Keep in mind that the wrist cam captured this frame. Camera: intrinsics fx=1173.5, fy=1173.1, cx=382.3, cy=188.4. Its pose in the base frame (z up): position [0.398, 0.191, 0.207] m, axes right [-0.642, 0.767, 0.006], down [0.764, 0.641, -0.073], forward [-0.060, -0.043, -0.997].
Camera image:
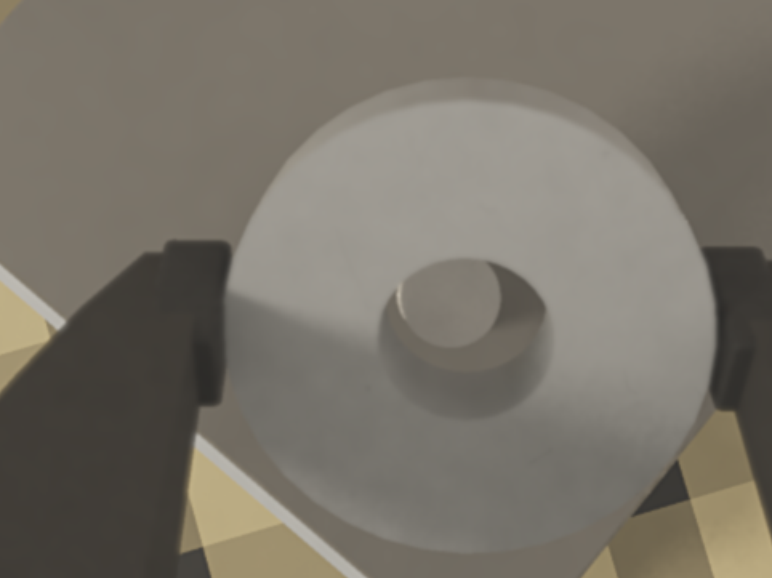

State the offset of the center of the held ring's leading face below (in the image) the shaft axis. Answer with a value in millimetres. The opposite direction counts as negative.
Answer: -0.2
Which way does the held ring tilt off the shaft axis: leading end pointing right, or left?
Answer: Right
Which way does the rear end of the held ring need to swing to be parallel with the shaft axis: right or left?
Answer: Right
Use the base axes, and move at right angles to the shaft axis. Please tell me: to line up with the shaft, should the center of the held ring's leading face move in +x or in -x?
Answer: +x
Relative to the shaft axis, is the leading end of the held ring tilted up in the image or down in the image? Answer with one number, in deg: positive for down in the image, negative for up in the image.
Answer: -21.2
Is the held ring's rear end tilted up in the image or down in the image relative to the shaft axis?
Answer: Down
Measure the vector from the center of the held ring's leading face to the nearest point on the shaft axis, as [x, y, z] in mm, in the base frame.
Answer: [0.6, -0.5, 0.0]
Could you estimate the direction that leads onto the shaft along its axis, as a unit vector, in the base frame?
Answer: [0.00, 0.00, -1.00]
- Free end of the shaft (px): (450, 297)
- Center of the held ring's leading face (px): (465, 298)
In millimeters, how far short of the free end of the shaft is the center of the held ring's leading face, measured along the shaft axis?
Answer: Unclear when looking along the axis: probably 12 to 28 mm. A look from the side would help.
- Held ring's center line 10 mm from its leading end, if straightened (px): (473, 300)
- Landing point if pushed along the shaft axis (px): (456, 295)
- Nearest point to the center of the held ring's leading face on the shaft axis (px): (459, 299)
